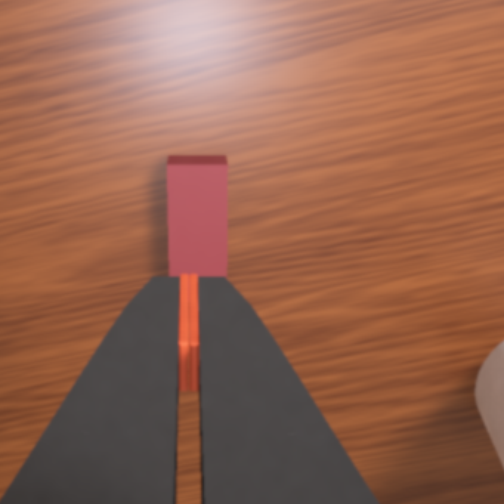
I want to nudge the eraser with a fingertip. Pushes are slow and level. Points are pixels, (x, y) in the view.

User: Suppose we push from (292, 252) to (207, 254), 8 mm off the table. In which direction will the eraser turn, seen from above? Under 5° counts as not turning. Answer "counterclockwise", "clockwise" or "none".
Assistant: clockwise
